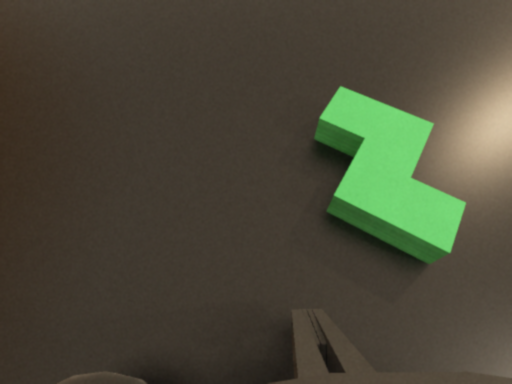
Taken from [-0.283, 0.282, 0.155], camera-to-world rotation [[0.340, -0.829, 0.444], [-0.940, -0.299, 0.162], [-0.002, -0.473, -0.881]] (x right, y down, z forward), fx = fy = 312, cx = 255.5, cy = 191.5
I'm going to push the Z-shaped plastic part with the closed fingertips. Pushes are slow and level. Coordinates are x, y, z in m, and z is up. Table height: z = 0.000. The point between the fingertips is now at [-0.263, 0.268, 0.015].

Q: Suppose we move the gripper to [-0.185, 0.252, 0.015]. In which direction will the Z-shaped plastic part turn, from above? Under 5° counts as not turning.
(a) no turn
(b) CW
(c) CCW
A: a
